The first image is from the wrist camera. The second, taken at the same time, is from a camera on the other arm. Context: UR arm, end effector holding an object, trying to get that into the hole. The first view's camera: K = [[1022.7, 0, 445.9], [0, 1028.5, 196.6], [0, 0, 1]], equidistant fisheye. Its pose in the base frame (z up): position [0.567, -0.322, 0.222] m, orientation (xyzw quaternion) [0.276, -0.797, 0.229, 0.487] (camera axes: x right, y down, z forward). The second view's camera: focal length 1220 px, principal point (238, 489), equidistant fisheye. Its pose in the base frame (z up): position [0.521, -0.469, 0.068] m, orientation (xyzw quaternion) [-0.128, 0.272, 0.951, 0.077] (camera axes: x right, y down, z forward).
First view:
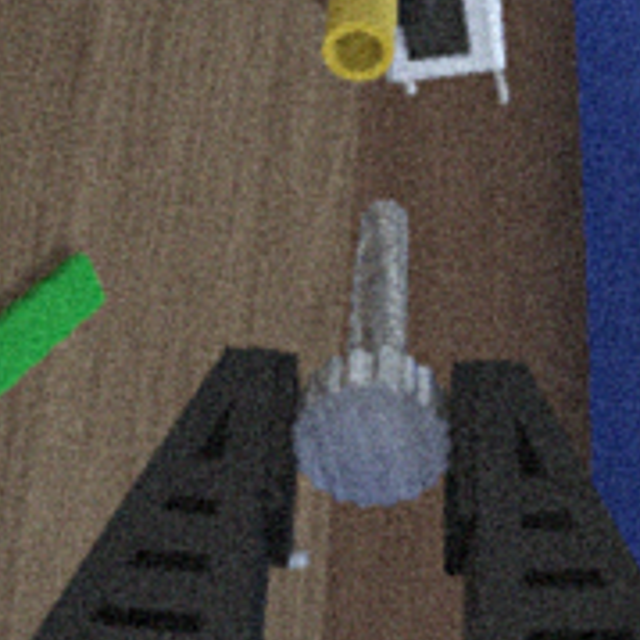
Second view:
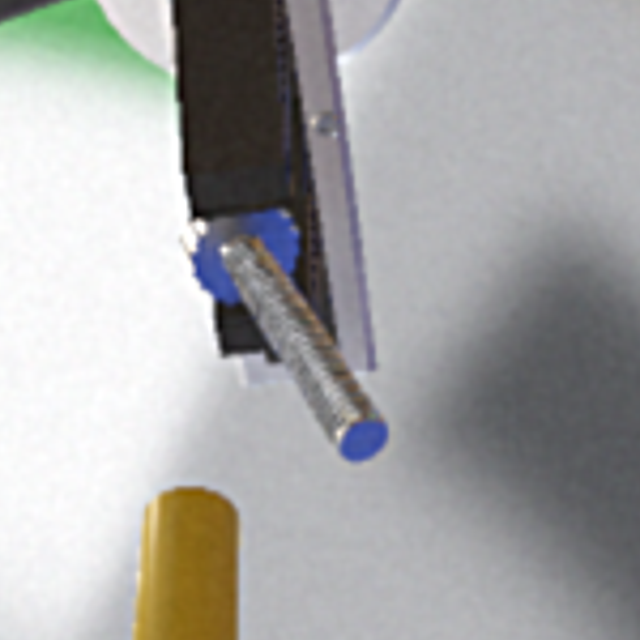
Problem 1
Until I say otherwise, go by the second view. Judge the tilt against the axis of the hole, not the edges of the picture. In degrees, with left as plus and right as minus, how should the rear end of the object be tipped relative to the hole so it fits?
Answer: -18°

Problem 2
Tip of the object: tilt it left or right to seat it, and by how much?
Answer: Left by 18°

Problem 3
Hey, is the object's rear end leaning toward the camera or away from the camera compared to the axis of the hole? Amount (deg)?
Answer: 2° away

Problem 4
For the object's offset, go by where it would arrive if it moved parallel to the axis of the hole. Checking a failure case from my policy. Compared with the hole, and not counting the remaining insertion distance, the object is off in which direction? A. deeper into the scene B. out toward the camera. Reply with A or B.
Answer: A

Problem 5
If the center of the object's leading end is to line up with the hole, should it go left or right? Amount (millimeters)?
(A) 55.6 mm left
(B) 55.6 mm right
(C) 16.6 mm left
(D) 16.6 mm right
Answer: C

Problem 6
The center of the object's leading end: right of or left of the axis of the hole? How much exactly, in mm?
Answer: 16.6 mm right

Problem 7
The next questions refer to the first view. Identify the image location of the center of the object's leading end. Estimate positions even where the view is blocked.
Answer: (384, 220)

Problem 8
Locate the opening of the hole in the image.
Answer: (358, 51)

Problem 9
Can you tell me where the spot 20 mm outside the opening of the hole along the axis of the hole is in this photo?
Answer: (347, 161)

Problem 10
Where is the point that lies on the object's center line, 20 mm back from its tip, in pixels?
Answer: (379, 306)

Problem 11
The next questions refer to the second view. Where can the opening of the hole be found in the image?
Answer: (191, 521)

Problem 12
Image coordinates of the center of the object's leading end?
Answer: (363, 441)

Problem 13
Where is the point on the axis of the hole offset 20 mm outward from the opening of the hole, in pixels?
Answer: (197, 382)

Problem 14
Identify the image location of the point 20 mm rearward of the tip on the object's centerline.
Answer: (295, 333)

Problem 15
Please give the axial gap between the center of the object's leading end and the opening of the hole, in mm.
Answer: 12.8

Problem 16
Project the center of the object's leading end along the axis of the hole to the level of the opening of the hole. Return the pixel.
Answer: (373, 534)

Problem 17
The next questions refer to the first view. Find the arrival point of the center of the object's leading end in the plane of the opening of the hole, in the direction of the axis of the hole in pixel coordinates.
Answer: (387, 151)
